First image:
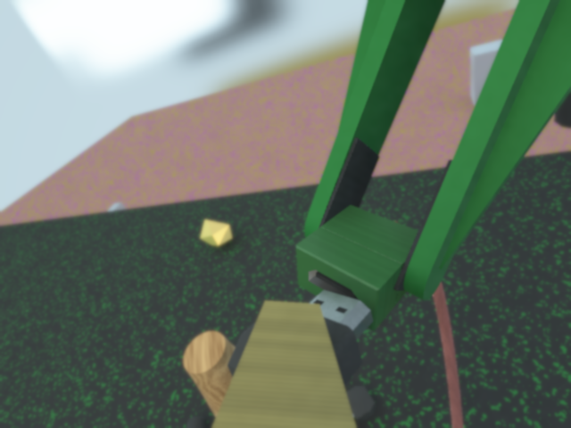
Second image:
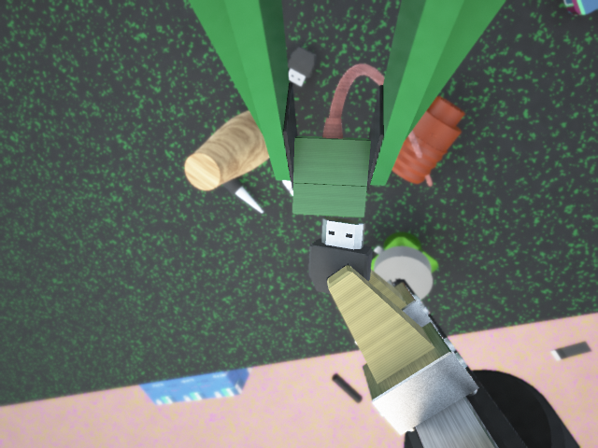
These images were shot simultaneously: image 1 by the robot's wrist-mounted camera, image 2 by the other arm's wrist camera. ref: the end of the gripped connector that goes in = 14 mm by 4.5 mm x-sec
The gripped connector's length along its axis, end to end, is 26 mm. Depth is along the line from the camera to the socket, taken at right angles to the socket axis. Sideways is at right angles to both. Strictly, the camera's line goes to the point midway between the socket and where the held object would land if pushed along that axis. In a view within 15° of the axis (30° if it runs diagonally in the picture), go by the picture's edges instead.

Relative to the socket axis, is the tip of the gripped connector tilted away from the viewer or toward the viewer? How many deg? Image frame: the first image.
0°

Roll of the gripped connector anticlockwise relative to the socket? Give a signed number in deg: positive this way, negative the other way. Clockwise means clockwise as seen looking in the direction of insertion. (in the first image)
18

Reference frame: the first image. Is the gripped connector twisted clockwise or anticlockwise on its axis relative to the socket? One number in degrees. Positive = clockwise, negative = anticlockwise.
-18

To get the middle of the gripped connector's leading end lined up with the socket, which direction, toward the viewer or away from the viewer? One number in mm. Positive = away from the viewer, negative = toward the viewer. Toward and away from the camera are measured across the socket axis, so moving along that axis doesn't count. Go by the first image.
3

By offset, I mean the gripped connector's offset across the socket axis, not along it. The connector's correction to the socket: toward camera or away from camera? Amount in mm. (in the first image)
Away from camera, 3 mm.

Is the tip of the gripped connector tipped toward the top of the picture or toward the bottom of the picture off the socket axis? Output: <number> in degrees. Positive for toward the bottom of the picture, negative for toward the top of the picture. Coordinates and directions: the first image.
0
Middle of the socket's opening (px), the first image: (332, 287)
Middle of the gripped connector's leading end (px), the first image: (344, 302)
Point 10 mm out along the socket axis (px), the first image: (304, 313)
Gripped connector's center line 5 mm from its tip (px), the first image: (330, 316)
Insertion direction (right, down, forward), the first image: [0.68, -0.43, 0.59]
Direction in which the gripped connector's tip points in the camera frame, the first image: [0.68, -0.43, 0.59]
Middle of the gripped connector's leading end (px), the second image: (343, 220)
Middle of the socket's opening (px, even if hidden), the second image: (328, 211)
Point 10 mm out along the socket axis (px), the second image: (326, 239)
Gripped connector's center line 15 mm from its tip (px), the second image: (340, 262)
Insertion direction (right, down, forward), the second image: [0.03, -0.96, -0.28]
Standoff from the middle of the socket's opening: 3 mm
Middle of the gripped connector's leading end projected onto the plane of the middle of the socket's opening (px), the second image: (343, 212)
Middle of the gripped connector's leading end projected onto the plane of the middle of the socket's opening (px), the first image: (351, 295)

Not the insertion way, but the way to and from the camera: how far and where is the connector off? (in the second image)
1 mm too close to the camera

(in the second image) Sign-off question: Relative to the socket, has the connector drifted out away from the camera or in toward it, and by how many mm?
In toward the camera, 1 mm

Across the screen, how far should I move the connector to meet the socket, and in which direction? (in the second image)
5 mm to the left

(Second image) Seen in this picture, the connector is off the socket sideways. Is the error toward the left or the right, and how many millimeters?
Toward the right, 5 mm
